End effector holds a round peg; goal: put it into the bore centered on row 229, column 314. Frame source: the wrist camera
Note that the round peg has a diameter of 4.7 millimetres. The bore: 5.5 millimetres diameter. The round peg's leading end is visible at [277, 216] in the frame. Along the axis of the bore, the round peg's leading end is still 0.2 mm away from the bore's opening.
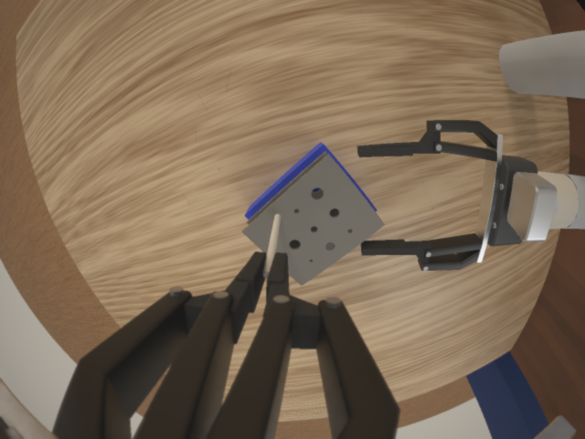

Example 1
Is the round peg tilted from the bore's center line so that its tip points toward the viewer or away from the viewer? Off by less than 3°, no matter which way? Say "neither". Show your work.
Tip at [277, 216]
50 mm back along its center line: [271, 252]
If it were straight, that would be at [271, 249]
The difference has a component of 2.3 px away from the viewer
At about 1.52 px/mm, that's 2.3 / 1.52 = 1.5 mm
Its back end leans asin(1.5 / 50) = 2° that way, so its tip points toward the viewer
Answer: neither
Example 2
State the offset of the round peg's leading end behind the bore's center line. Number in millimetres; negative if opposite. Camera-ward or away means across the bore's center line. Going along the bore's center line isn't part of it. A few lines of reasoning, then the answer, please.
Tip at [277, 216], bore at [314, 229]
Gap along the axis ≈ 0.2 mm
Pushed straight in, it lands at [277, 216]
Its miss has a component of 13.0 px toward the viewer
Scale that way ≈ 1.19 px/mm
Offset = 13.0 / 1.19 = 10.9 mm
Answer: -10.9
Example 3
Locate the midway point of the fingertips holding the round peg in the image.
[270, 265]
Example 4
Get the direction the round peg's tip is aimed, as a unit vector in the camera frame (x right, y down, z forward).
[0.05, -0.44, 0.90]
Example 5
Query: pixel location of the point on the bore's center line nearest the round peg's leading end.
[314, 229]
